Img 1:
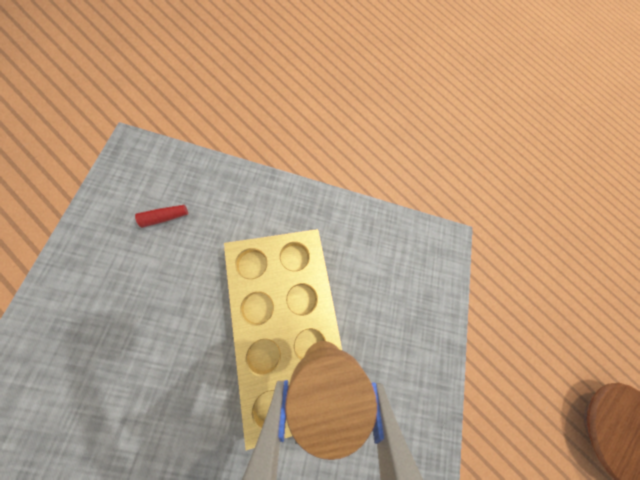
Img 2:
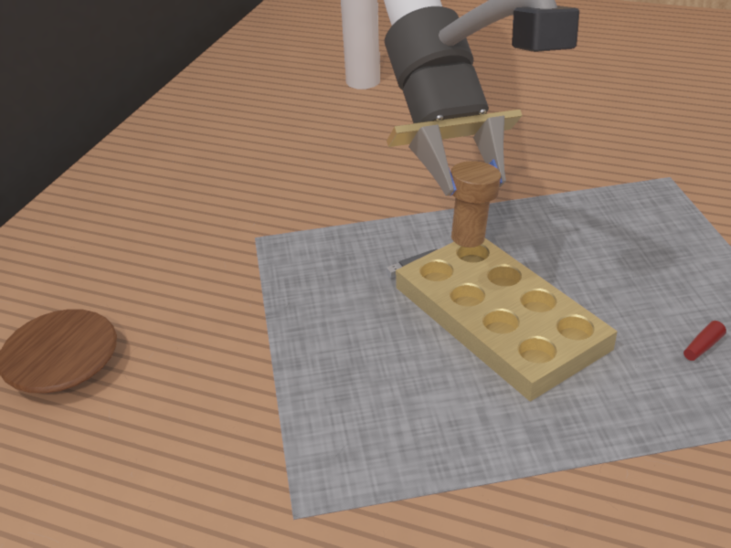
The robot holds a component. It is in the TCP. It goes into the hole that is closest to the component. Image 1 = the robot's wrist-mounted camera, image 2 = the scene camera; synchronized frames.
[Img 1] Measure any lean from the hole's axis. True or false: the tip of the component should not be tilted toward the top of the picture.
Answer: True

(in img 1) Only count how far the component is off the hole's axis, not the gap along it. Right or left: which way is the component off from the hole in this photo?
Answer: It's off to the right.

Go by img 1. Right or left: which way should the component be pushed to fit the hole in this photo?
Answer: It should be pushed to the left.

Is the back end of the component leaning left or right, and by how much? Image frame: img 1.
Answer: Left, 6°

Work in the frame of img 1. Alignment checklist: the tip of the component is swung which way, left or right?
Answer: right

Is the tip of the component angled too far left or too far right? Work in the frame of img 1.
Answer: Too far right
